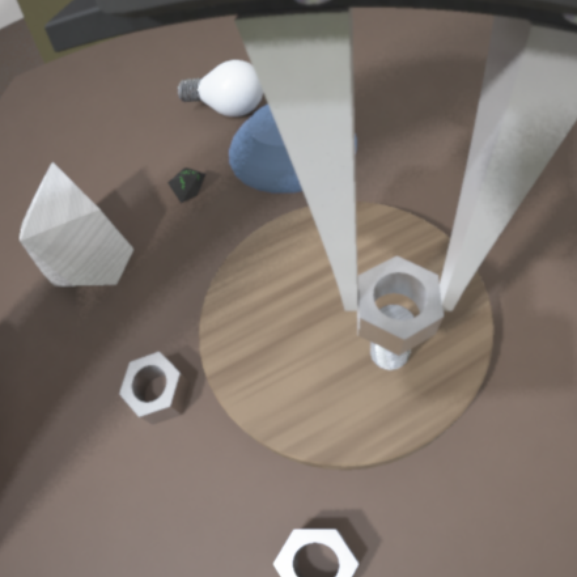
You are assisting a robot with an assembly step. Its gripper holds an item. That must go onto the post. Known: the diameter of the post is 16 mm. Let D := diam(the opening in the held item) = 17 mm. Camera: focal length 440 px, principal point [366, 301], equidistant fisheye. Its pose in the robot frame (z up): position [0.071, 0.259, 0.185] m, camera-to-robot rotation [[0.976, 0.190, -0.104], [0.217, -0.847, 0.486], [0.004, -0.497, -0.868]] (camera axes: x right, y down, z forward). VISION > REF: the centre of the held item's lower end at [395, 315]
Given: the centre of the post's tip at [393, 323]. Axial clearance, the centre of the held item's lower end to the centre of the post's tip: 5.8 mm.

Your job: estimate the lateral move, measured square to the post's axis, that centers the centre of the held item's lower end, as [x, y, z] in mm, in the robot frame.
[-0.2, 0.0, 0.0]
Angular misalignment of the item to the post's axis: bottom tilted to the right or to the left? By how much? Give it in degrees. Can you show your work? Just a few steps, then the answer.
Bottom at [395, 315]
10 mm back along its center line: [399, 301]
If it were straight, that would be at [397, 300]
The difference has a component of 1.7 px to the right
At about 3.16 px/mm, that's 1.7 / 3.16 = 0.5 mm
Its upper end leans asin(0.5 / 10) = 3° that way, so its bottom points to the left
Answer: 3 degrees left
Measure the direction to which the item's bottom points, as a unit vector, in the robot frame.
[-0.06, 0.01, -1.00]
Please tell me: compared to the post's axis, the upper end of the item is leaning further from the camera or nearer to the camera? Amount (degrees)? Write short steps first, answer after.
If it were straight, the item would be seen about 28° from end-on
It's seen about 27° from end-on
Its upper end leans 28 - 27 = 1° nearer to the camera, so its bottom points further from the camera
Answer: 1 degree nearer
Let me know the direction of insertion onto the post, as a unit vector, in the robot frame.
[0.00, 0.00, -1.00]
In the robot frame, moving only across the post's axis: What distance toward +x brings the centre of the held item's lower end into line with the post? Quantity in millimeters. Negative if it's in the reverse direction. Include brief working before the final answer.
Move to the right ≈ -0.2 mm, along [1.00, 0.07, 0.00]
Move further from the camera ≈ 0.0 mm, along [-0.07, 1.00, 0.00]
x: -0.2 × 1.0 + 0.0 × -0.07 = -0.2 mm
Answer: -0.2
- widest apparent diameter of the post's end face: 42 px
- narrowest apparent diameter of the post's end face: 37 px
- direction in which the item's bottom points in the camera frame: [-0.06, 0.48, 0.88]
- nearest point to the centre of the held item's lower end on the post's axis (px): [394, 315]
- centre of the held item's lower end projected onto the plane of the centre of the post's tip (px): [394, 323]
